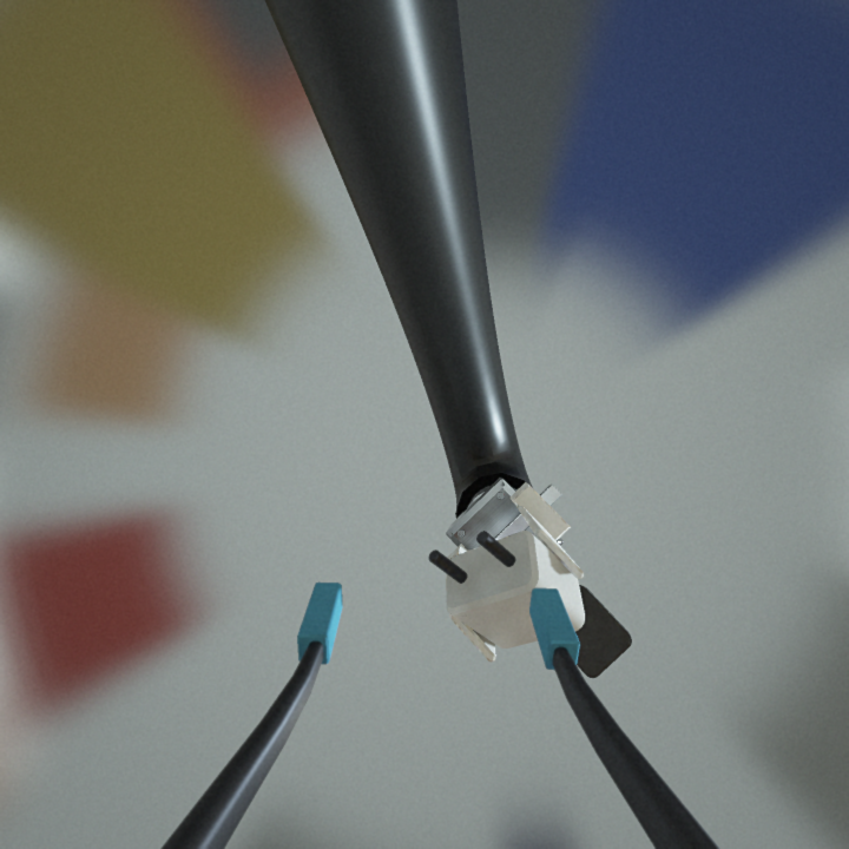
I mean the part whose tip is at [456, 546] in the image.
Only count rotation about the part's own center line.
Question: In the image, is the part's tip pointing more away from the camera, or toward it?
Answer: toward
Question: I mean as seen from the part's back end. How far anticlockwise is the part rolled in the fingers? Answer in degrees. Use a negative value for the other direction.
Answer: 28.9
